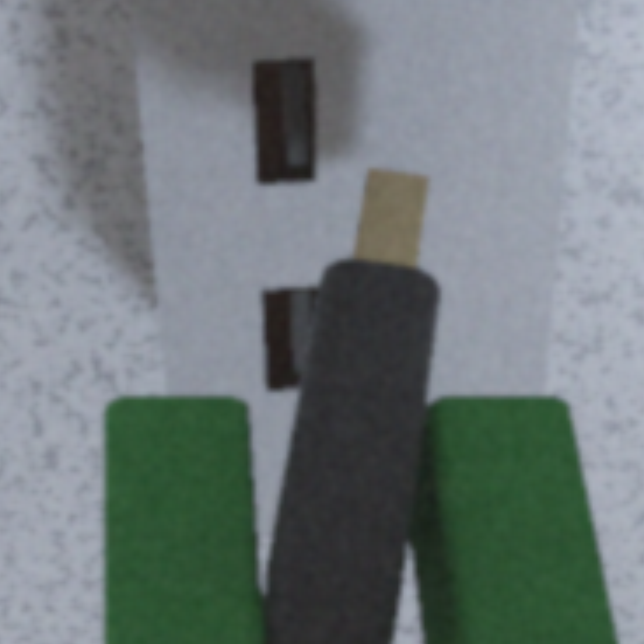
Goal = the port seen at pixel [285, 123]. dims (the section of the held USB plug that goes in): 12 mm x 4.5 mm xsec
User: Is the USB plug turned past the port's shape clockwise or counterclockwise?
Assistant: clockwise
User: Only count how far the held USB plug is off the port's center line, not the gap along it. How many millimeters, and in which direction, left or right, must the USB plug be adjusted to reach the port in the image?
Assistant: 6.9 mm, left
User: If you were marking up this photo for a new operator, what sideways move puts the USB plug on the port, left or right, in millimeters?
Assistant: Left, 6.9 mm
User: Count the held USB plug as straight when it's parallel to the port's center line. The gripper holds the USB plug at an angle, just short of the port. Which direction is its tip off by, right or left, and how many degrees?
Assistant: Right, 11.5 degrees
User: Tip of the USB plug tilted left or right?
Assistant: Right
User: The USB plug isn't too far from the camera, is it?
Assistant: Yes, it is.
